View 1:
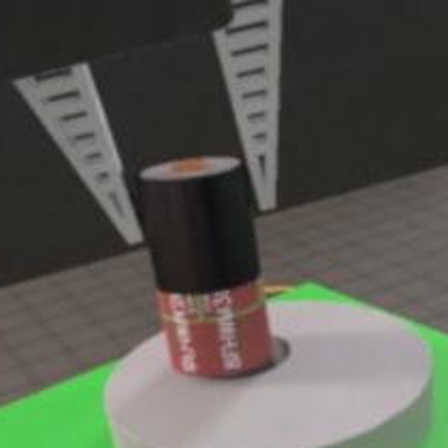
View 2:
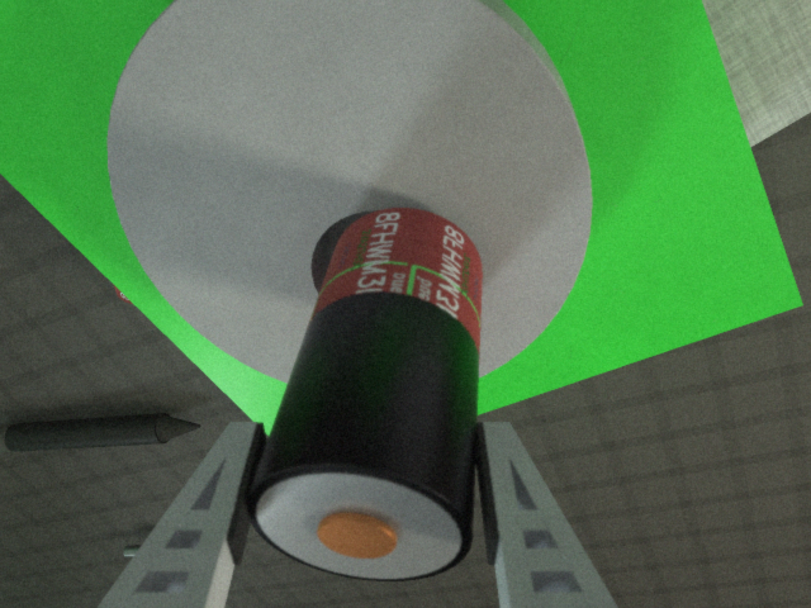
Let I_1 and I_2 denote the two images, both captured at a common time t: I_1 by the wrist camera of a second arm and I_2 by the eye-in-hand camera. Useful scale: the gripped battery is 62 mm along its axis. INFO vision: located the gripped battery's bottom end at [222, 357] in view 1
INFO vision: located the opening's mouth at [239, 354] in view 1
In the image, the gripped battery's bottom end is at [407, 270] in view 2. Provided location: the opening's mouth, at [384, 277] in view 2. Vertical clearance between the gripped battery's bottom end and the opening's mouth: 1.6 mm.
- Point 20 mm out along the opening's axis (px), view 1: [230, 299]
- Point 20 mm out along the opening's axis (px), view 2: [369, 332]
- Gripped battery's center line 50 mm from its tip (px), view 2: [370, 466]
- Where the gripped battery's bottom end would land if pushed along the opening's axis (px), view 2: [408, 266]
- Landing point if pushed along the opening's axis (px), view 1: [223, 361]
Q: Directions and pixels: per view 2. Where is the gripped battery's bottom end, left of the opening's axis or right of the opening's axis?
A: Right
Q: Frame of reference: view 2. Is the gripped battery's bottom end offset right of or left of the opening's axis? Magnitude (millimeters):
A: Right, 4.5 mm
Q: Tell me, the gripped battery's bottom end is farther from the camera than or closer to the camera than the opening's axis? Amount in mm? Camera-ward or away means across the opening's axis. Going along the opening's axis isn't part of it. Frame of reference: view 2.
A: Closer, 4.5 mm
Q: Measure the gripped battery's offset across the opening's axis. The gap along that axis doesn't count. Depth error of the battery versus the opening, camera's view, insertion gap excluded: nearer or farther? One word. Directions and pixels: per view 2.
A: nearer
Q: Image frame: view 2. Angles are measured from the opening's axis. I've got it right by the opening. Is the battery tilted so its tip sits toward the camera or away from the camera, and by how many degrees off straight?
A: Tip toward the camera, 5°
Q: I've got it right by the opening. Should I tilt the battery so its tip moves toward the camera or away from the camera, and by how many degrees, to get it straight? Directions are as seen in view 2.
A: Tip away from the camera, 5°
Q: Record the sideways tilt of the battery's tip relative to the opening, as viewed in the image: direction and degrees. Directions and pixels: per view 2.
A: Left, 2°
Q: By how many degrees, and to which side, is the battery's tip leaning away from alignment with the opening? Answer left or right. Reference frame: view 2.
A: 2 degrees, left
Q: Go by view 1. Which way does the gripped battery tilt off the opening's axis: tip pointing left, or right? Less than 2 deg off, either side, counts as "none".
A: none
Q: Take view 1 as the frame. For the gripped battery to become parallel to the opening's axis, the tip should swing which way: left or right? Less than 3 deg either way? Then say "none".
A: none
